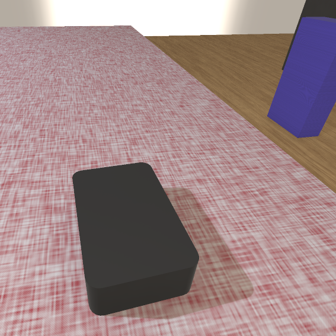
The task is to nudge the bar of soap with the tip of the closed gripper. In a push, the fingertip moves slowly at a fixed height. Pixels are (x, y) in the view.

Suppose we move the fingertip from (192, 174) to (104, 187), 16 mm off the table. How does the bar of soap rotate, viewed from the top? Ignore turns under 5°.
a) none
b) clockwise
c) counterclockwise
c
